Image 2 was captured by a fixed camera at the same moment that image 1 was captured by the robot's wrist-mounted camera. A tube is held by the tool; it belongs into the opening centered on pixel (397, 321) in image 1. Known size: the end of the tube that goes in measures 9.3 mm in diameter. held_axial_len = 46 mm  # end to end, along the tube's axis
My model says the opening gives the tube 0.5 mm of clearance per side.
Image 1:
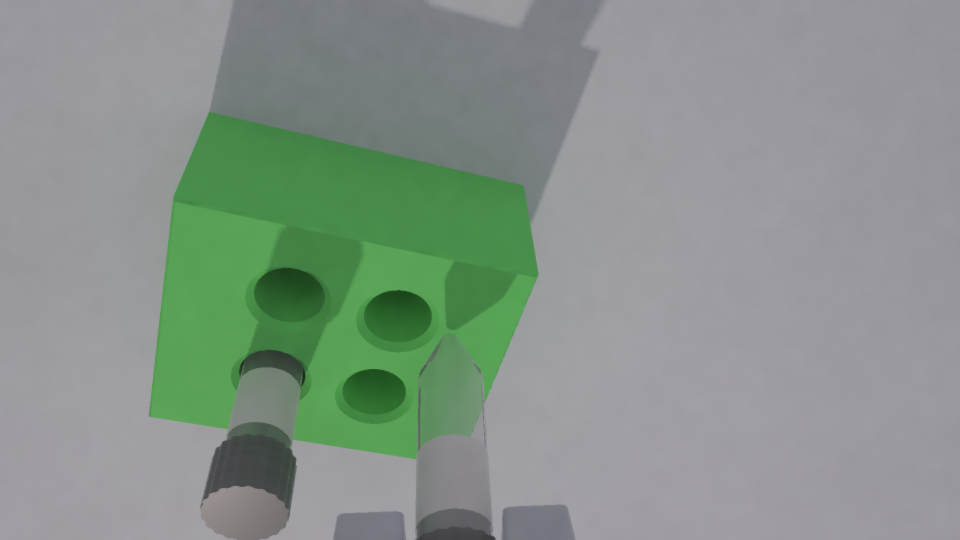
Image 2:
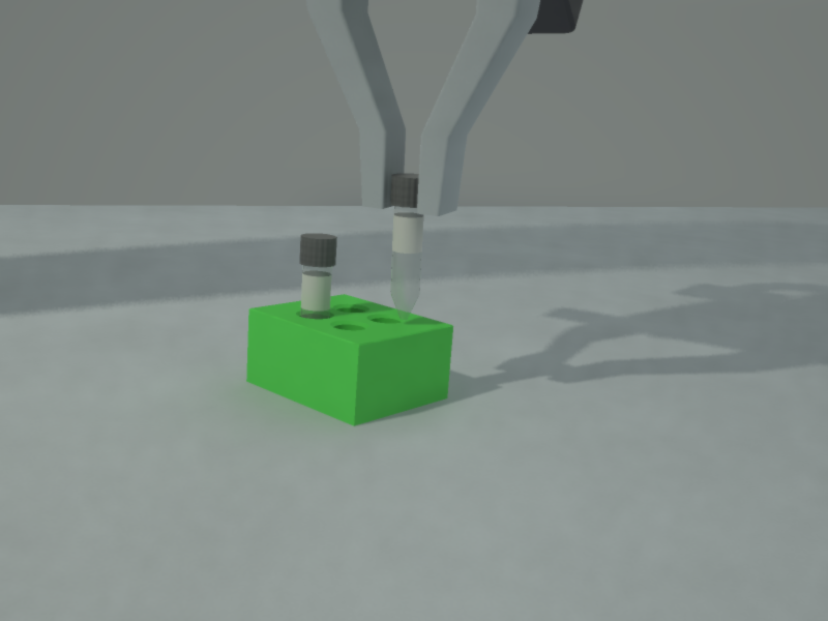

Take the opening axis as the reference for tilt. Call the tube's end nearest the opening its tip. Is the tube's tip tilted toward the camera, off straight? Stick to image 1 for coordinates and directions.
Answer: Yes.

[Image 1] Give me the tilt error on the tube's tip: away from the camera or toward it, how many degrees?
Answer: Toward the camera, 3°

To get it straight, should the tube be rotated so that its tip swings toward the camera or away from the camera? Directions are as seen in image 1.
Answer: Away from the camera

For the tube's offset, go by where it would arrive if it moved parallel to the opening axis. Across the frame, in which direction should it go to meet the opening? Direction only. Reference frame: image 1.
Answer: left

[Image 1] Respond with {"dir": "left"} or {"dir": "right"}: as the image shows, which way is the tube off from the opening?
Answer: {"dir": "right"}

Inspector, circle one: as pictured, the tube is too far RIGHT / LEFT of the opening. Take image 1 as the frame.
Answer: Right

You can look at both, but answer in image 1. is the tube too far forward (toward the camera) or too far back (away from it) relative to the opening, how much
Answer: too far back, 2 mm
